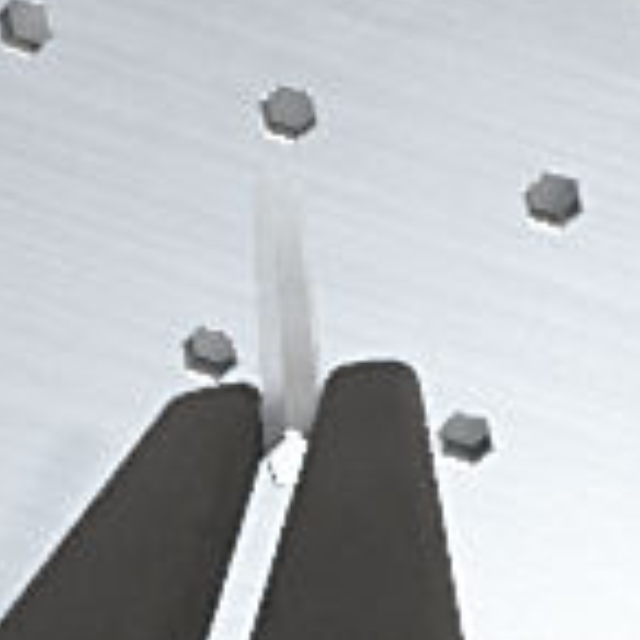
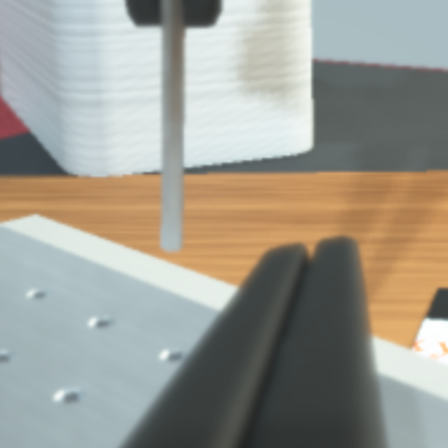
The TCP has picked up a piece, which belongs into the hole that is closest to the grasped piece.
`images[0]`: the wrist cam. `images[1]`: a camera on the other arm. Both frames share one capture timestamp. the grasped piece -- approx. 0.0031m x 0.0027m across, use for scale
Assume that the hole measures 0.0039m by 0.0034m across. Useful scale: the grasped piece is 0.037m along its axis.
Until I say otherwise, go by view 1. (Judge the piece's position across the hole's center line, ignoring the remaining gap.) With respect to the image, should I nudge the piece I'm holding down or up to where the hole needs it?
up
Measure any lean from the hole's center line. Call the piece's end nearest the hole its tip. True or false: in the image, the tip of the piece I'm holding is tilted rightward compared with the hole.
False
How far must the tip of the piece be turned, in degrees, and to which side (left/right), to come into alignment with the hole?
8 degrees, right
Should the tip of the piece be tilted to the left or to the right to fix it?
The tip should be tilted to the right.
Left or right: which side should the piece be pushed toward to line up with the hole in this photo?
left
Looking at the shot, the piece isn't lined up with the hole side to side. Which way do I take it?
Left
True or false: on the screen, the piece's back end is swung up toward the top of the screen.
False
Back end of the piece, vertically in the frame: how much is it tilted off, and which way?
5°, down
